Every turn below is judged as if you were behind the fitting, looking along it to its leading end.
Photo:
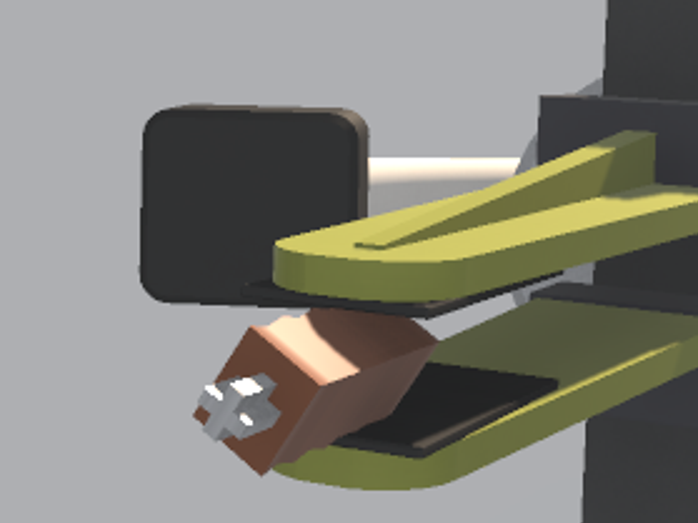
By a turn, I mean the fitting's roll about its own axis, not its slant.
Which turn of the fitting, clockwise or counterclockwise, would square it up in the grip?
clockwise
